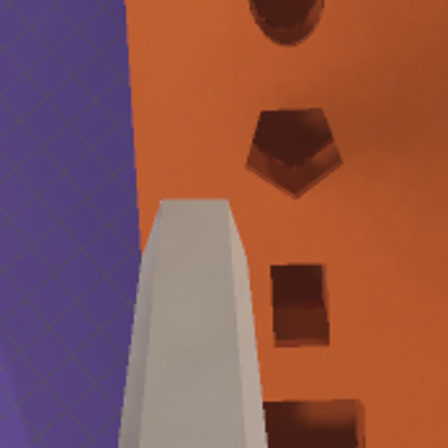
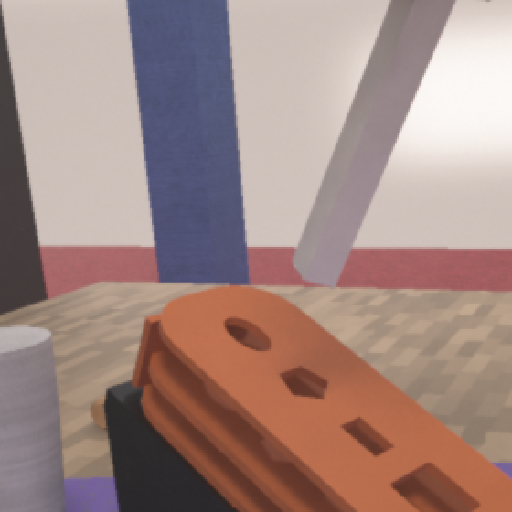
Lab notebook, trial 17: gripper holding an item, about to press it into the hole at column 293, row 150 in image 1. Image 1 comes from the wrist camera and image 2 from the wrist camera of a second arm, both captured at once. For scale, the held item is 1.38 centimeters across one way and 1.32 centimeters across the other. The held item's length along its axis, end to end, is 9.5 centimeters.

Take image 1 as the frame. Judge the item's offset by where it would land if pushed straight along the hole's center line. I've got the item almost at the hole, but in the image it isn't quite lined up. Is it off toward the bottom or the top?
bottom

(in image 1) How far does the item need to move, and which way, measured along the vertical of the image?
1 mm toward the top

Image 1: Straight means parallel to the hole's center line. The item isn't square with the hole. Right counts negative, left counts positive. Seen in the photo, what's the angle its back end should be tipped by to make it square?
2°

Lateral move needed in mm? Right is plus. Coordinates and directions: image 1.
14 mm

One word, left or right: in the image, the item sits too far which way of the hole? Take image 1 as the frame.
left

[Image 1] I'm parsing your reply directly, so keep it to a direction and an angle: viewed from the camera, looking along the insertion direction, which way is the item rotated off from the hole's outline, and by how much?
clockwise 4°

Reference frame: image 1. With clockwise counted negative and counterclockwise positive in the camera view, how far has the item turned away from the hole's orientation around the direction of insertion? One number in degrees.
-4°

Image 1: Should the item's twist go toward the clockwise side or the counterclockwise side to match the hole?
counterclockwise
